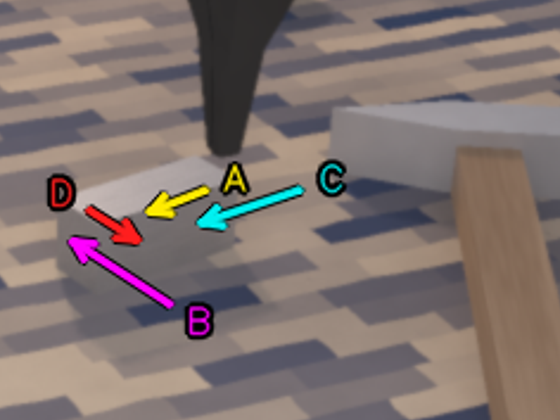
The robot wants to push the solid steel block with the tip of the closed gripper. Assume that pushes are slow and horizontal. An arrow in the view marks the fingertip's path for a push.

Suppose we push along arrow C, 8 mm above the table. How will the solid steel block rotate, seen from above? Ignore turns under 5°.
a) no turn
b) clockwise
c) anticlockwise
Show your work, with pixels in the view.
The push goes from (299, 190) to (202, 222).
In the view, it goes mostly left.
The center of mass is at (147, 223). Projected to the push's height, it's at (146, 241).
The push's line passes through the center of mass.
Pushing left, through the center of mass, slides it with almost no turn.
Answer: a
